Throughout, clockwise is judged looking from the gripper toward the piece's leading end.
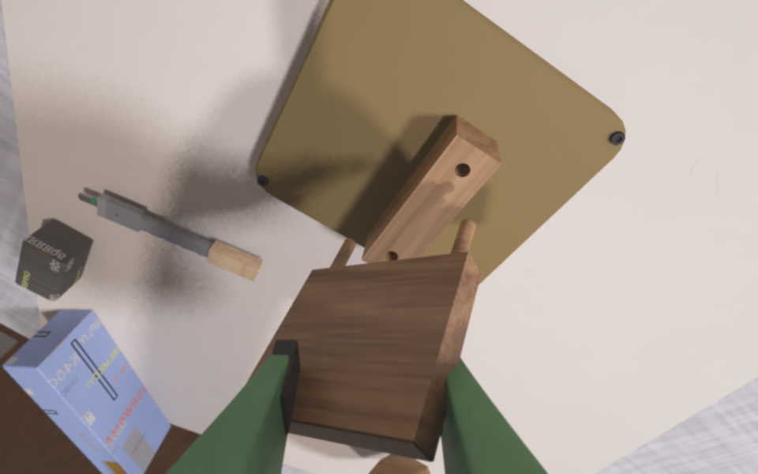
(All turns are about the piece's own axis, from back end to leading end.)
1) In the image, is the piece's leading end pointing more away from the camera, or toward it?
Away
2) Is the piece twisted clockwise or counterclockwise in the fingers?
Counterclockwise
